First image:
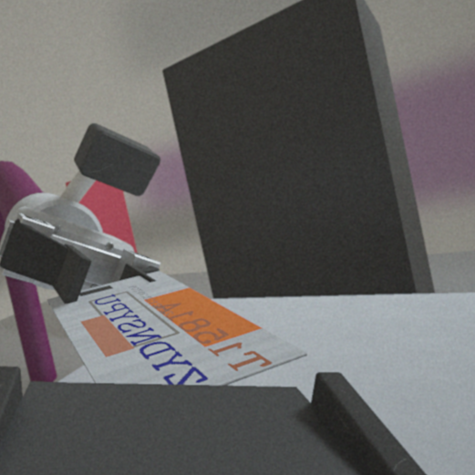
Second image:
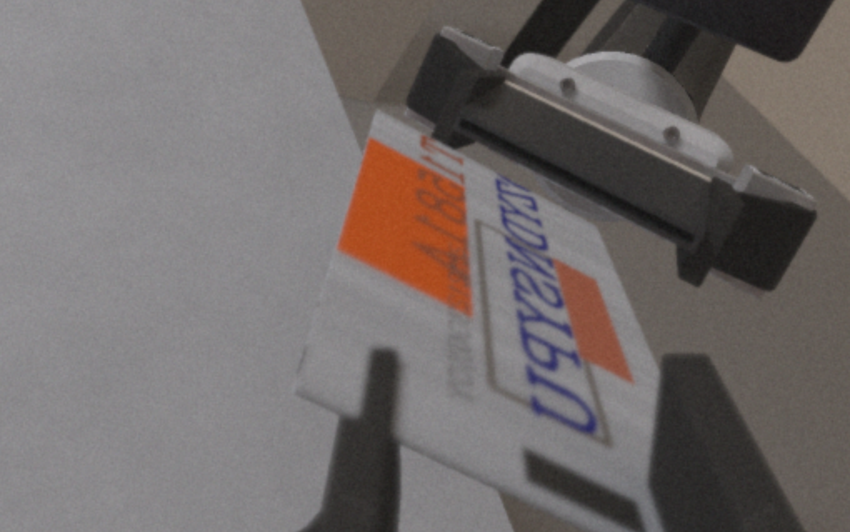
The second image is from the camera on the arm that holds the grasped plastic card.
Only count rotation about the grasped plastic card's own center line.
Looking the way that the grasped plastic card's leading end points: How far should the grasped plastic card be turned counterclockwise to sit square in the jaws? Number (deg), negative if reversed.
29.5
